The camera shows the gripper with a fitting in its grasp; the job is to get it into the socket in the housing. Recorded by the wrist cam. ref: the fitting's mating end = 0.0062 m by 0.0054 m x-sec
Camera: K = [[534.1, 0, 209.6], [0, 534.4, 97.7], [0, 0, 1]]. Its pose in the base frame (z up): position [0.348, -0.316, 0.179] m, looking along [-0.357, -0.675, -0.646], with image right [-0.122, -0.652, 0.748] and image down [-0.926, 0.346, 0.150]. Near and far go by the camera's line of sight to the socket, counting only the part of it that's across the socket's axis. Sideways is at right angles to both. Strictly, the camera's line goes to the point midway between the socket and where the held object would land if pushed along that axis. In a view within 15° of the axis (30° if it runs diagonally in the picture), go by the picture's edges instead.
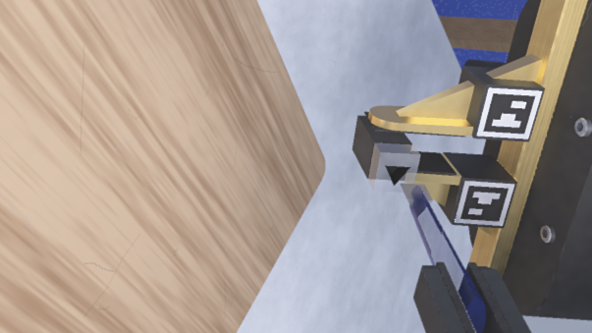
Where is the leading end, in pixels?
(411, 189)
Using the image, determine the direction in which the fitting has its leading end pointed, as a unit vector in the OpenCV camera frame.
[0.12, -0.34, 0.93]
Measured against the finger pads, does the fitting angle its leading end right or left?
right
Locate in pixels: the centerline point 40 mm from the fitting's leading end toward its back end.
(460, 295)
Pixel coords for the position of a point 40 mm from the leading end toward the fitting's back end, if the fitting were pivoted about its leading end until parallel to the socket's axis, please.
(482, 299)
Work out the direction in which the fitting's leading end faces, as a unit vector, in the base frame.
[-0.03, -0.83, -0.56]
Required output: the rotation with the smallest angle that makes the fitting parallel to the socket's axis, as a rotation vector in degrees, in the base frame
[6, -1, 1]
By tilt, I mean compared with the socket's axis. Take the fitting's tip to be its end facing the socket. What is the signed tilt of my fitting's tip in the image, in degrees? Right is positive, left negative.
4°
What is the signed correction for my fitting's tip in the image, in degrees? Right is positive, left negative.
-4°
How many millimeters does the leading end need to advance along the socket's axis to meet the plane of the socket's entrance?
11.2 mm
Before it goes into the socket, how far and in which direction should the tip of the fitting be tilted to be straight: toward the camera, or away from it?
4° toward the camera
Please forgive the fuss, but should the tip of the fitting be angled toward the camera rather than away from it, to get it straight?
Yes
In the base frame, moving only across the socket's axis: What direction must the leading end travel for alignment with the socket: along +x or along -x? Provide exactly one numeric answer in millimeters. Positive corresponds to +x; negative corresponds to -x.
-1.3
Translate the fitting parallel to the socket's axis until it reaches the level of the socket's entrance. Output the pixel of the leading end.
(397, 168)
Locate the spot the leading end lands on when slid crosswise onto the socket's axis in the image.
(410, 194)
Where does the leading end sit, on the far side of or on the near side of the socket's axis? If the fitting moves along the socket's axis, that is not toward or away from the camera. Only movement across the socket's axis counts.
near side
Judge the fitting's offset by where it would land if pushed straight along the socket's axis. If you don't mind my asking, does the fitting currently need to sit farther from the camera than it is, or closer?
farther
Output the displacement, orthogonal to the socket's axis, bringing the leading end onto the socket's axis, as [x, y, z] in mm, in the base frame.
[-1.3, 0.2, -0.2]
